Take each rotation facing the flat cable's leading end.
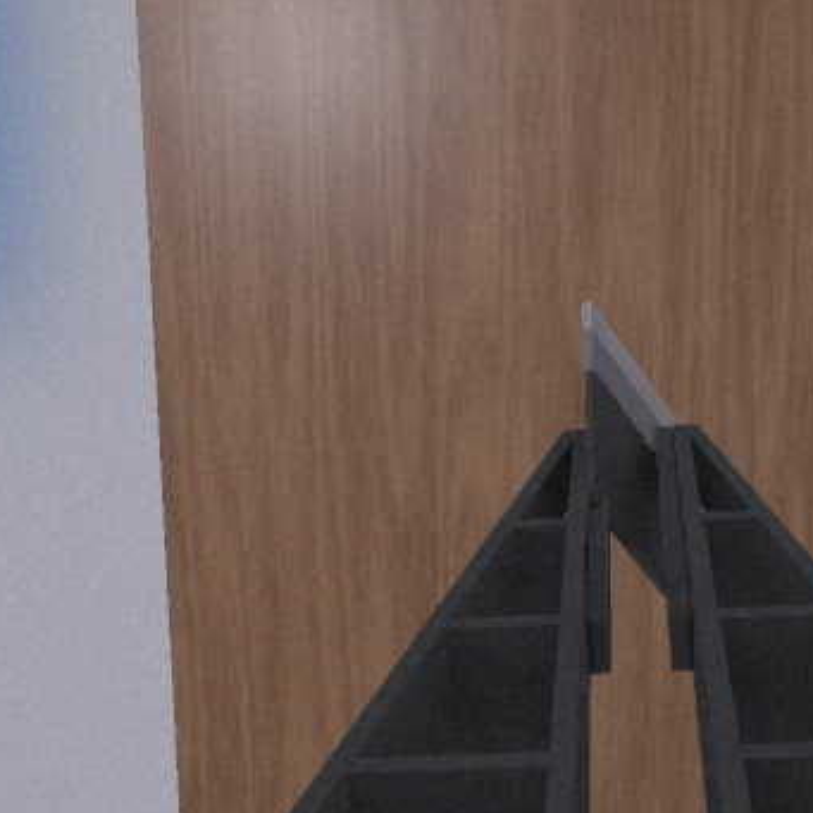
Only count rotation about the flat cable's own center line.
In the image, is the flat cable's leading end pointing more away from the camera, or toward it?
away
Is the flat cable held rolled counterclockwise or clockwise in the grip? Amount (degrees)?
25° clockwise
